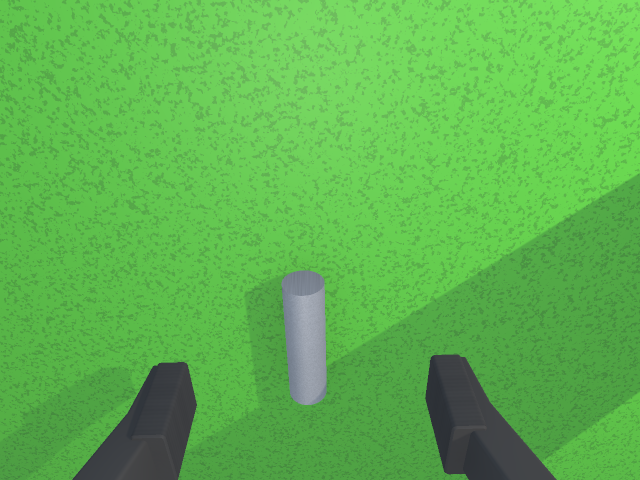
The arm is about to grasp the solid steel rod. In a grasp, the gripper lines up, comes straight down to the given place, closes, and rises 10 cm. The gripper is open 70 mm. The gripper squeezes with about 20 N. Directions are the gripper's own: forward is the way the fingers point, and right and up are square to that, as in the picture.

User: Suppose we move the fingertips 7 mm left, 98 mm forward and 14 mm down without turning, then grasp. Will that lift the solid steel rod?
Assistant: No.

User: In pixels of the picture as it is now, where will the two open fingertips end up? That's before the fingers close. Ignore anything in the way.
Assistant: (225, 250) and (368, 246)

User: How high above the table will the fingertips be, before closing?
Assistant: 3 mm
